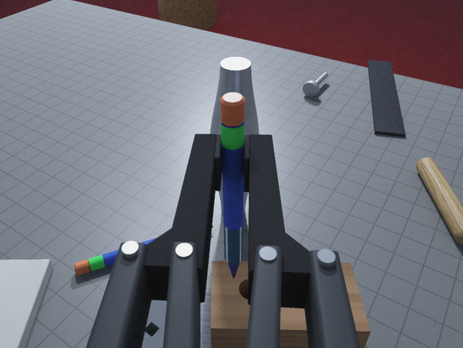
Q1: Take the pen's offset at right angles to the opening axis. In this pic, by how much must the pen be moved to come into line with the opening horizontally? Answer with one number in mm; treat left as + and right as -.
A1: -9 mm
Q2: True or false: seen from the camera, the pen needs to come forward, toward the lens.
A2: False
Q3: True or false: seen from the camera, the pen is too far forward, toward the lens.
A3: True
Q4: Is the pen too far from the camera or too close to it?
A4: Too close to the camera, by 7 mm.
